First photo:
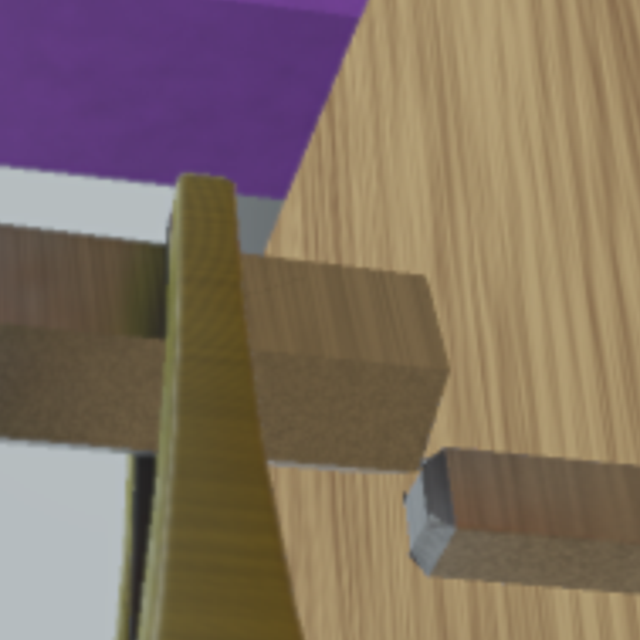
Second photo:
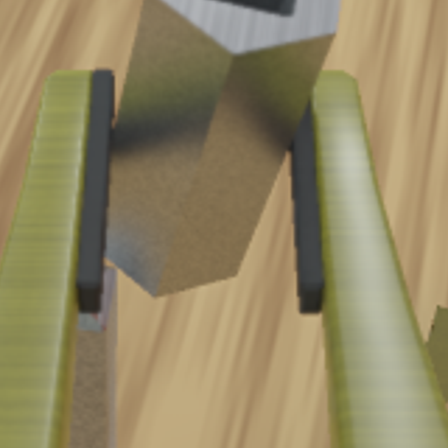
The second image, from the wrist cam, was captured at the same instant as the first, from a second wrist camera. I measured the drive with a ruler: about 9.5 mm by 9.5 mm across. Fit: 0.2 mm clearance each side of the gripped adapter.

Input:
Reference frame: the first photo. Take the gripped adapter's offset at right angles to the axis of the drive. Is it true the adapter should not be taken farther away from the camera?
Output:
No
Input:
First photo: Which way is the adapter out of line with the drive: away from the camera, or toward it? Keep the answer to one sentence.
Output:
It is out of line toward the camera.
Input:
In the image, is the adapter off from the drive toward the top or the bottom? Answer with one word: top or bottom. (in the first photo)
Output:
top
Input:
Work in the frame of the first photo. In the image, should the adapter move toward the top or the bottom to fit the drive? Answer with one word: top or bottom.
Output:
bottom
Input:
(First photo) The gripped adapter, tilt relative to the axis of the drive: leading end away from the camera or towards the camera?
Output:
Away
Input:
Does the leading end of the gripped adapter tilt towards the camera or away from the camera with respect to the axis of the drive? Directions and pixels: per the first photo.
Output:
Away
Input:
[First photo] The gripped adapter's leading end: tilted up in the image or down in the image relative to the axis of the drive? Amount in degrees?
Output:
0°
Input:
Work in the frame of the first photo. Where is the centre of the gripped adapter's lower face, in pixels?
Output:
(398, 376)
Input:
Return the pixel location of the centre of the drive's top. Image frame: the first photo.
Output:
(415, 509)
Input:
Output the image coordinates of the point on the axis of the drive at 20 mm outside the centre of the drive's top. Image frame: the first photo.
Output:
(212, 491)
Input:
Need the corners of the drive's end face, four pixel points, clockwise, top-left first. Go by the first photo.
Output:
(422, 454), (432, 523), (408, 565), (400, 497)
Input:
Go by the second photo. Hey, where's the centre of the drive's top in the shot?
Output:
(72, 285)
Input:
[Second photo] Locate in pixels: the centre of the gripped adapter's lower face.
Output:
(169, 223)
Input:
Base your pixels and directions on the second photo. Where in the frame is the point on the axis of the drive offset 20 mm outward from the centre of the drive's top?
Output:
(69, 179)
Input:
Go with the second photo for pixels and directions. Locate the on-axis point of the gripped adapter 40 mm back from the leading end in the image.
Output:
(231, 24)
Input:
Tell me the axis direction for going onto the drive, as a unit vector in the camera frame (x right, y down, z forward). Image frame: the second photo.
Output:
[-0.04, 0.71, 0.70]
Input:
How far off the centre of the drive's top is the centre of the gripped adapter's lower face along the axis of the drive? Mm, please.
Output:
4.0 mm
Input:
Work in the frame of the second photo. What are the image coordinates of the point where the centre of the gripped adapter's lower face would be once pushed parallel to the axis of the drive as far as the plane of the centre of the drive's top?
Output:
(168, 243)
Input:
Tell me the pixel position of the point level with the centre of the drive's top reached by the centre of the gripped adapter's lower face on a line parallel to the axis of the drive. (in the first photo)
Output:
(438, 381)
